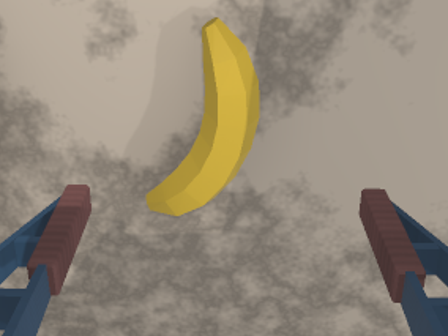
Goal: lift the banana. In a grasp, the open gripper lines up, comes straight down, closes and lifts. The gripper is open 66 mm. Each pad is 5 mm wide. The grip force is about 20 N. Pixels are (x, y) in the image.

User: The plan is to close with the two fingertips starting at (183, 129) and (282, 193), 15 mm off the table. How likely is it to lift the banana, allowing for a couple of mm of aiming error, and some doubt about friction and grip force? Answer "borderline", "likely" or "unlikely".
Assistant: borderline
